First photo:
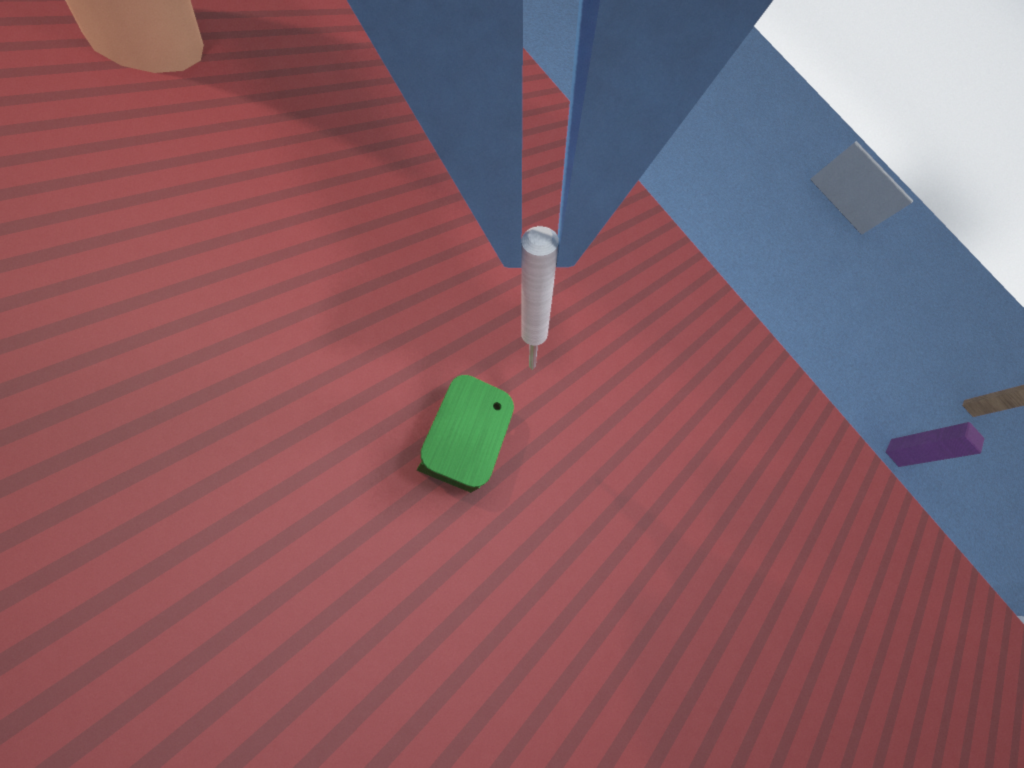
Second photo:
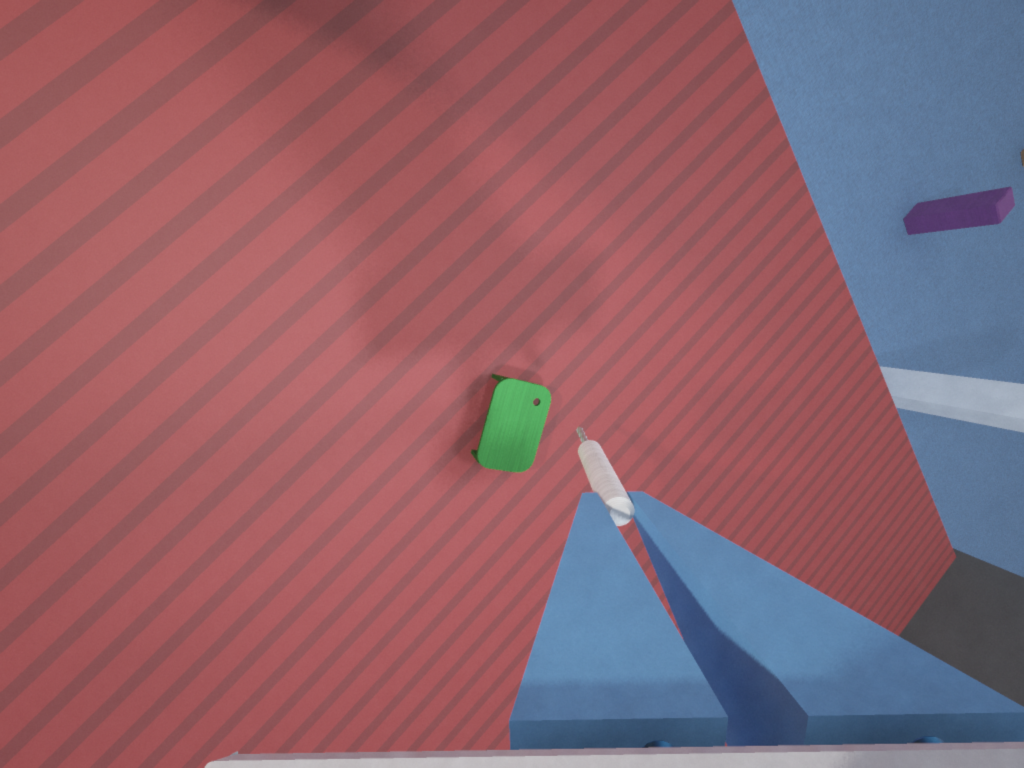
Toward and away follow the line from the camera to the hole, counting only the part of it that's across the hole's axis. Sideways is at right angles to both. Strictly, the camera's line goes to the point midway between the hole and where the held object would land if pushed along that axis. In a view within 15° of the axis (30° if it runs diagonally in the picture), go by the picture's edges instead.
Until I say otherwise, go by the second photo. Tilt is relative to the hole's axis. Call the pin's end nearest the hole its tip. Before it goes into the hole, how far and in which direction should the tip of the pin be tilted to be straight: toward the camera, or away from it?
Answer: 17.6° toward the camera
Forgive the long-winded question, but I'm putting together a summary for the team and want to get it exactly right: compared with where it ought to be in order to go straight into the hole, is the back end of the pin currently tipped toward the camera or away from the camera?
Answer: Toward
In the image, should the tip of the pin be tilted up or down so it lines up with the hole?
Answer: down
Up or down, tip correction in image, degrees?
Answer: Down 11.8°
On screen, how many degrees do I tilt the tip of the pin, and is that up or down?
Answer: 11.8°, down
